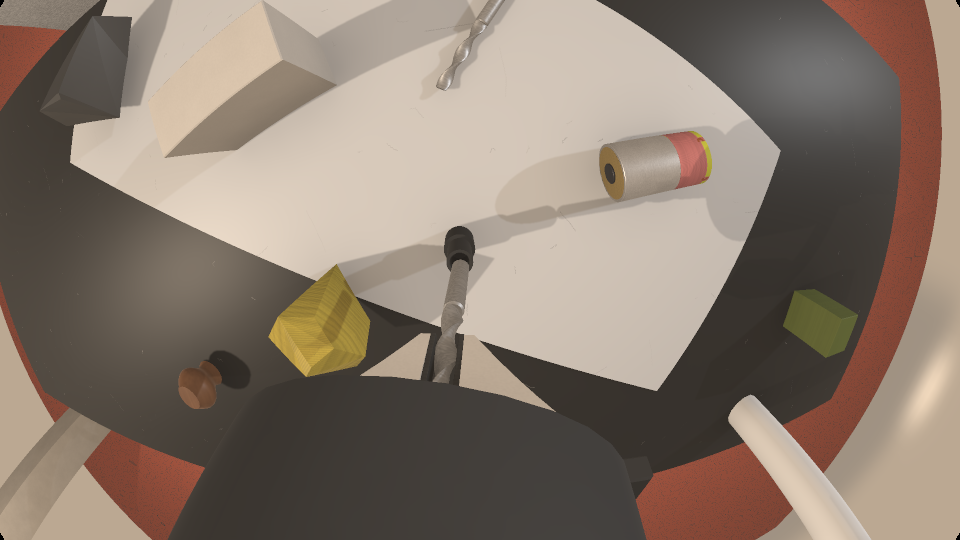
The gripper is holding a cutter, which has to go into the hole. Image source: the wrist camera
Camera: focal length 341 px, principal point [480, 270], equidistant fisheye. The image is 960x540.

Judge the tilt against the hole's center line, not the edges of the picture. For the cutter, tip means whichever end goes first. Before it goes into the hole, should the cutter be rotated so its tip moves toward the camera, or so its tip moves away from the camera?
It should be rotated so its tip moves away from the camera.
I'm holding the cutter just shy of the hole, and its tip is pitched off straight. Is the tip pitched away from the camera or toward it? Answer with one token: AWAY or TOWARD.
TOWARD
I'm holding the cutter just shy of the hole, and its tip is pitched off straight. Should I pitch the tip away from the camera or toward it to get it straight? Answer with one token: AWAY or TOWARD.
AWAY
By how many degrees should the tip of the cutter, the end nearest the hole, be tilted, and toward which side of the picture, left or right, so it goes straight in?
5° to the left
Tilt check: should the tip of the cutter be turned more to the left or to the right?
left
